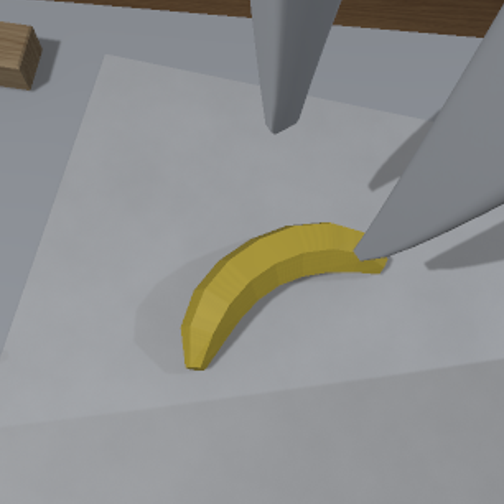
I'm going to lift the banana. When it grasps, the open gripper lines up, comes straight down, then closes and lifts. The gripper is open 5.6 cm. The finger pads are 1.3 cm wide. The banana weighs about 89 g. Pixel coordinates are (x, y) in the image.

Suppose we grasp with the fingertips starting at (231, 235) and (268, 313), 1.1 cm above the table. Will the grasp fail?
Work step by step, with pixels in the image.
Way in: clear.
The fingers overlap it by 1.9 cm from their tips.
Width at the pads: 3.8 cm
Once gripped, the pads press on it about 10° from head-on.
Weight: about 89 g
Center of mass: (271, 274), 1.3 cm horizontally from the middle of where it's gripped
The pads can hold that.
Answer: No.
